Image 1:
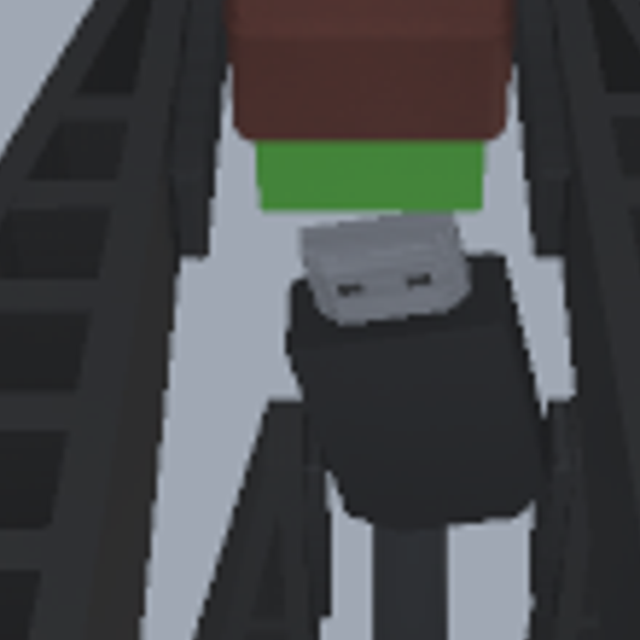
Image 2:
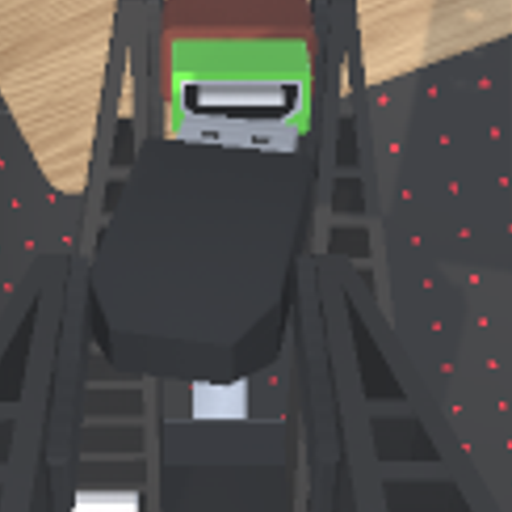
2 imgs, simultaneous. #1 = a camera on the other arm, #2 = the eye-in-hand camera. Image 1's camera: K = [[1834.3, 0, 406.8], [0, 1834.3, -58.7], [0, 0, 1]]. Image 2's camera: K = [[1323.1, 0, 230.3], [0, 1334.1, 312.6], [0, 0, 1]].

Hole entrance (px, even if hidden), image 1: (370, 169)
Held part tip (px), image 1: (374, 234)
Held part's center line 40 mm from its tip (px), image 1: (456, 497)
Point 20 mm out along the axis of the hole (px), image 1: (370, 304)
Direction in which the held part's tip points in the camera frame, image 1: [-0.20, -0.77, -0.61]
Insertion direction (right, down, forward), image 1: [0.01, -0.71, -0.71]
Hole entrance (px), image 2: (241, 103)
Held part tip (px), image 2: (241, 133)
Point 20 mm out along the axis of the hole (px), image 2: (246, 179)
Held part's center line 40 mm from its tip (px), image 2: (172, 354)
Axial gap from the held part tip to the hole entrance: 11.5 mm
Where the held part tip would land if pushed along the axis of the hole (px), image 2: (238, 91)
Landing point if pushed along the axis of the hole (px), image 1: (374, 153)
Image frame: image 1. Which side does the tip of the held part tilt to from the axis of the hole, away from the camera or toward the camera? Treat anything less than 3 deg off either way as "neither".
Away
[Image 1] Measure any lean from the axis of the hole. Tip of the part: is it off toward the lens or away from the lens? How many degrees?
Away from the lens, 7°
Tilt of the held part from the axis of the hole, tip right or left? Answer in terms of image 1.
Left
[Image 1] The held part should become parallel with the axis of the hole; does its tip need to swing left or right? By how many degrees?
Right, 12 deg
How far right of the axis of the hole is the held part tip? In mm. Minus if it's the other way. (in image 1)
0.4
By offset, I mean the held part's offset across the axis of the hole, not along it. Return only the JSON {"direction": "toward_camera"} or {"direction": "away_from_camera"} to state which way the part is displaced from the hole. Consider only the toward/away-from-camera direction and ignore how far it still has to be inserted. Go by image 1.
{"direction": "away_from_camera"}
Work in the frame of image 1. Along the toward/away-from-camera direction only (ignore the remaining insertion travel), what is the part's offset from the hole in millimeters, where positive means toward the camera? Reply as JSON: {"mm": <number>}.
{"mm": -1.7}
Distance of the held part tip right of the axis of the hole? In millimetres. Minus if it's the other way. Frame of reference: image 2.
-0.2
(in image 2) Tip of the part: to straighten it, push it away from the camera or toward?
Away
